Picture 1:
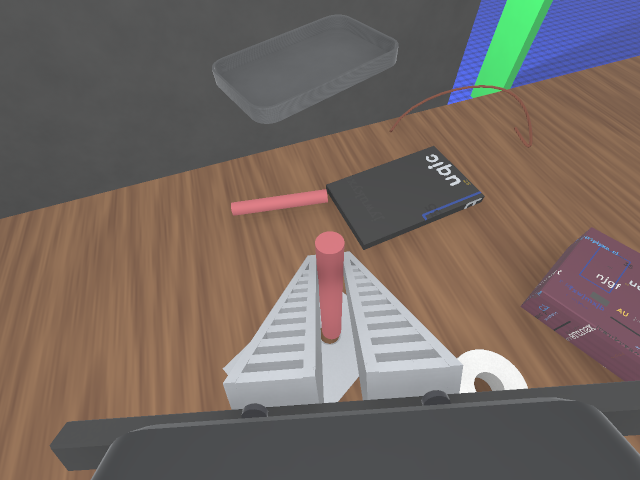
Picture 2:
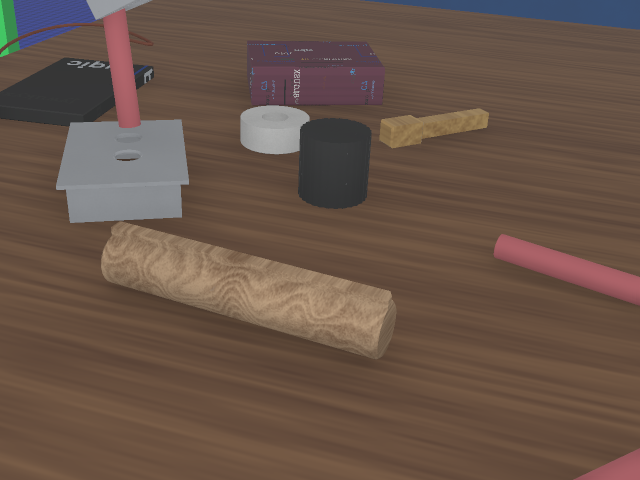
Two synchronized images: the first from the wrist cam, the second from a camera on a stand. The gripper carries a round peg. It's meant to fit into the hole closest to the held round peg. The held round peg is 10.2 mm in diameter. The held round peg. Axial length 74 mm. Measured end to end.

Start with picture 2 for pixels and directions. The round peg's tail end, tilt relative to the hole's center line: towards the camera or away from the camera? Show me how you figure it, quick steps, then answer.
If it were straight, the round peg would be seen about 70° from end-on
It's seen about 74° from end-on
Its tail end leans 74 - 70 = 4° away from the camera, so its bottom points towards the camera
Answer: away
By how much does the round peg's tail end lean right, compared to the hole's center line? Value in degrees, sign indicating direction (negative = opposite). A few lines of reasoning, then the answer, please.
Bottom at [129, 125]
30 mm back along its center line: [120, 61]
If it were straight, that would be at [125, 62]
The difference has a component of 4.2 px left
At about 2.27 px/mm, that's 4.2 / 2.27 = 1.9 mm
Its tail end leans asin(1.9 / 30) = 4° that way, so its bottom points right
Answer: -4
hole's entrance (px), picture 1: [329, 332]
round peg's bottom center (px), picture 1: [331, 329]
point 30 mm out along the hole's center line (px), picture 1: [328, 313]
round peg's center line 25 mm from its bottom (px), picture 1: [331, 307]
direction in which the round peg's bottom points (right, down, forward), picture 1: [0.06, 0.63, 0.78]
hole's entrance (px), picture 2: [128, 137]
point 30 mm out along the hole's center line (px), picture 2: [123, 75]
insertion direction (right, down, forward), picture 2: [-0.04, 0.88, 0.47]
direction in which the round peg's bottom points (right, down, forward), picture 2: [0.04, 0.91, 0.42]
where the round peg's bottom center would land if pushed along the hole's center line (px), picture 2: [130, 137]
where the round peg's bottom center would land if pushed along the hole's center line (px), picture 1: [331, 333]
